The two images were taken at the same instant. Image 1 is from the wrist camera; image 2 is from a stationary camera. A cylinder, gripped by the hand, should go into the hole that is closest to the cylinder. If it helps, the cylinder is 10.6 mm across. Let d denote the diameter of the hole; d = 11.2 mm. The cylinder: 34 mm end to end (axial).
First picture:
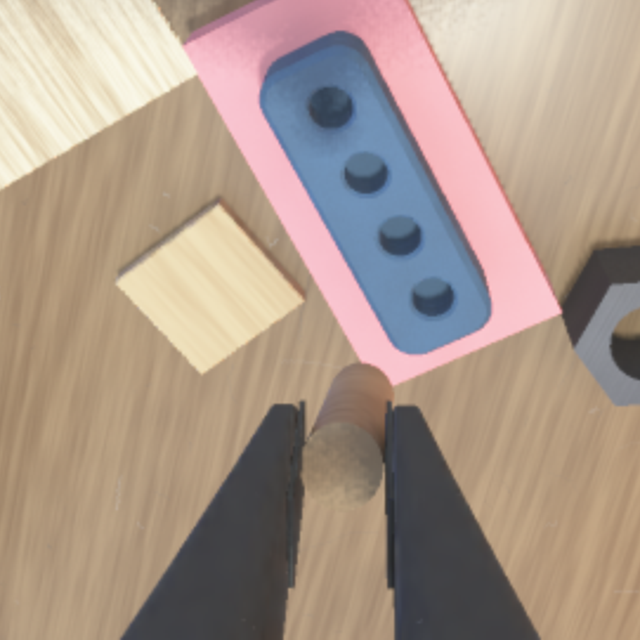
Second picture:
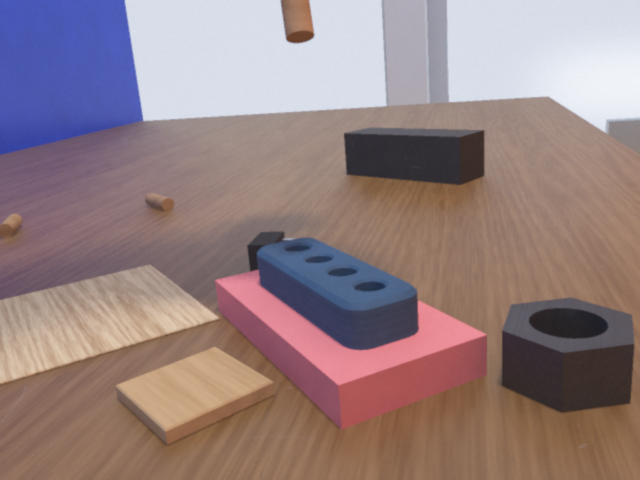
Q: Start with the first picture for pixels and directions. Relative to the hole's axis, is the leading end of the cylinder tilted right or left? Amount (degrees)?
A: right, 4.0 degrees

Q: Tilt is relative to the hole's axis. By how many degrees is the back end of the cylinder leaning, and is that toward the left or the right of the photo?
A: 4.0°, toward the left.

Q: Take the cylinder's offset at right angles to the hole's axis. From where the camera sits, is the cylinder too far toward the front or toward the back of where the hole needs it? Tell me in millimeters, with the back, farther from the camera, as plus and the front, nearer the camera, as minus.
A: +1.2 mm

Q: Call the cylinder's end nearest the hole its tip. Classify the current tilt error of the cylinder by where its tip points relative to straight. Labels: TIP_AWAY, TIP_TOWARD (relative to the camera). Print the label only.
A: TIP_AWAY

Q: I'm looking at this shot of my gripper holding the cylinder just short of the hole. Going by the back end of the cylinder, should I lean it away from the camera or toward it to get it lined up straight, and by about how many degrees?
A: Away from the camera, 22.2°
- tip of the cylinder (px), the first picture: (361,396)
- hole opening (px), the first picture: (366,174)
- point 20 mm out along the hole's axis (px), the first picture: (365,210)
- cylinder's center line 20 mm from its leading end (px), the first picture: (351,433)
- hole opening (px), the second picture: (318,257)
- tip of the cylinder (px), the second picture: (300,37)
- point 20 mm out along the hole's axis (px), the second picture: (314,210)
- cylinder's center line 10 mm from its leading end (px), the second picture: (296,11)
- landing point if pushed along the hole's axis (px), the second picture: (318,258)
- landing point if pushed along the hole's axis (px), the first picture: (365,179)
